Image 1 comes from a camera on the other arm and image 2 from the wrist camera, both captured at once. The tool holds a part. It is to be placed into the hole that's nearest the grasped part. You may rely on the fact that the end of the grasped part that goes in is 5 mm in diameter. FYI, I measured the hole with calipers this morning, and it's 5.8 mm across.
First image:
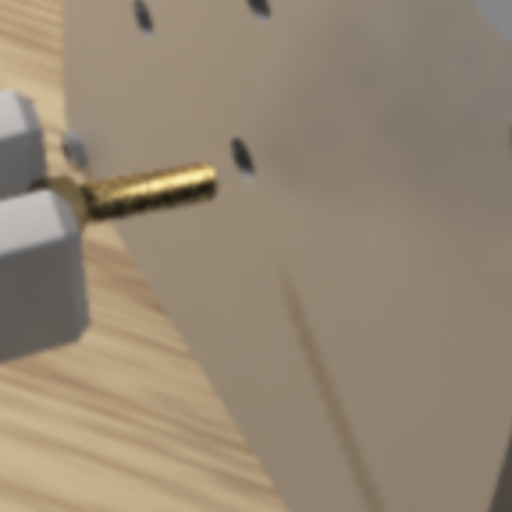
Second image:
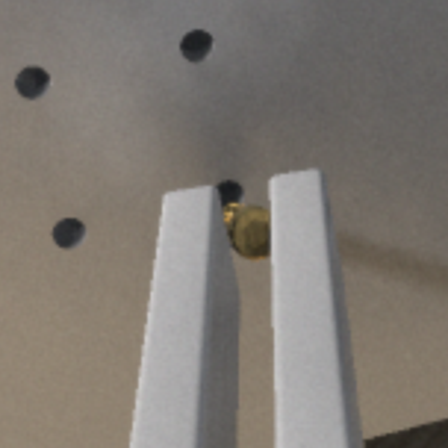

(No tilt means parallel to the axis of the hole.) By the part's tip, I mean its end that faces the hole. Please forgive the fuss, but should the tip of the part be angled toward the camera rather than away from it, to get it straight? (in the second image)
Yes

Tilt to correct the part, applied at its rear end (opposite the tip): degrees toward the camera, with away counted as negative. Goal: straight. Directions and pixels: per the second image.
-19°

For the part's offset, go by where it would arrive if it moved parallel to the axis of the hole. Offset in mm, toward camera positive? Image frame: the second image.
-1.7 mm

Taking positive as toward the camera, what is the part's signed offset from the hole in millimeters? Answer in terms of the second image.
-1.7 mm

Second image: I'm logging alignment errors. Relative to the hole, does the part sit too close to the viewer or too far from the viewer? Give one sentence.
It sits too far from the viewer.

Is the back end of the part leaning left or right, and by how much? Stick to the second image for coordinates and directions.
Right, 6°

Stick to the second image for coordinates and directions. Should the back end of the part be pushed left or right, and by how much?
Left, 6°
